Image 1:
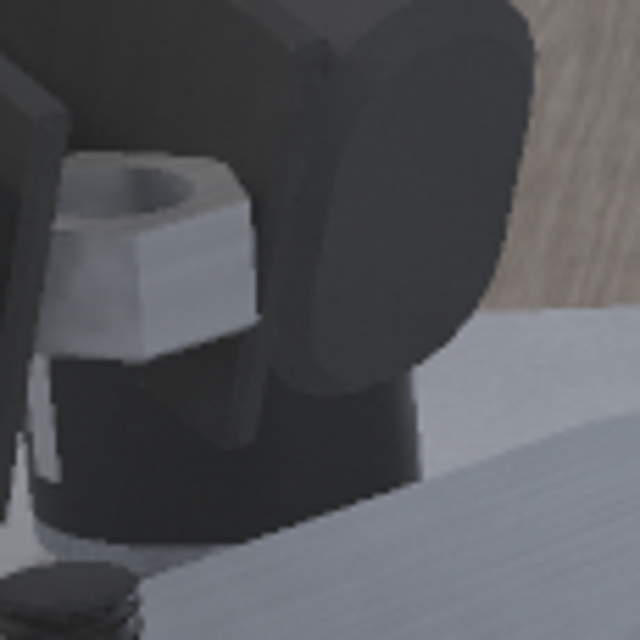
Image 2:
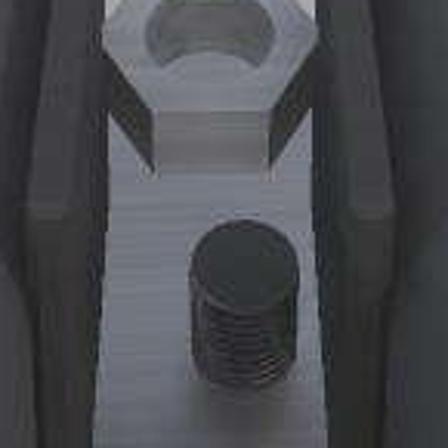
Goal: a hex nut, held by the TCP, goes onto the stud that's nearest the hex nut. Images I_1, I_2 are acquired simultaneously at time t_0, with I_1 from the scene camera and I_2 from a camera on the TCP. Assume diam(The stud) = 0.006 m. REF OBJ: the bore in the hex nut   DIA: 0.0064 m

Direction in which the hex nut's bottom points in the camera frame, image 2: [0.00, 0.68, 0.73]
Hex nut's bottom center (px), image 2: [209, 100]
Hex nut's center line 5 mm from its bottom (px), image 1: [111, 194]
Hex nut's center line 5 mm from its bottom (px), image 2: [209, 35]
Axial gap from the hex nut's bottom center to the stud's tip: 10.7 mm
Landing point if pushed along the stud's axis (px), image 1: [147, 584]

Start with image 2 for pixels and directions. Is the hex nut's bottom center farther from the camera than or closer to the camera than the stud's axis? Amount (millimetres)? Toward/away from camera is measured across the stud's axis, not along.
3.0 mm farther

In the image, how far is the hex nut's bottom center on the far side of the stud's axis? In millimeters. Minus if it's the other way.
3.0
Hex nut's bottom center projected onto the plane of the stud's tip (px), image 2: [210, 216]

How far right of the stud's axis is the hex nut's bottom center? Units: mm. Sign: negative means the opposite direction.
-1.8
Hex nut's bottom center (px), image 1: [120, 319]
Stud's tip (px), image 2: [244, 264]
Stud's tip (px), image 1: [63, 582]
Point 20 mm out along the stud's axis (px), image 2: [245, 35]
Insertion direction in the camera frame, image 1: [0.03, 0.94, 0.33]

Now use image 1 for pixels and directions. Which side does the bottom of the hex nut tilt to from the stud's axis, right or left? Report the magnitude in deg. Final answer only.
1.7° left
